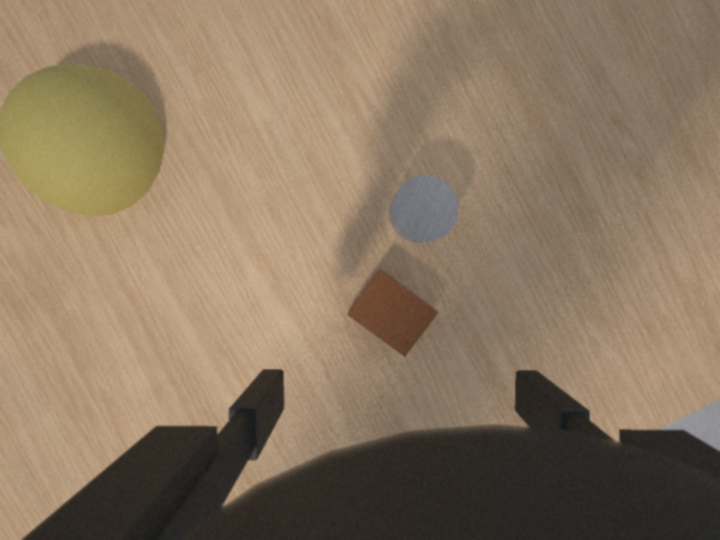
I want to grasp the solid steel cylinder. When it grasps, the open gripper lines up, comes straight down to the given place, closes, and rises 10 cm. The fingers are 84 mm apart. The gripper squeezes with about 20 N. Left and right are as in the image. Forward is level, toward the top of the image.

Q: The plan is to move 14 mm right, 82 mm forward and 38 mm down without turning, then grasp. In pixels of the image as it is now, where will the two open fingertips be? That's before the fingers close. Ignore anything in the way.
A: [332, 180] and [522, 178]

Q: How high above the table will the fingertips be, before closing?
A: 17 mm

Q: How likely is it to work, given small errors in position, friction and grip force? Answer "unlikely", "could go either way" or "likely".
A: could go either way

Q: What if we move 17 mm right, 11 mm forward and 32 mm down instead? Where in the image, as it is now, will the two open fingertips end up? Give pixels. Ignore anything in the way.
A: [337, 341] and [529, 341]

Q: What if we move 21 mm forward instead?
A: [283, 333] and [515, 333]
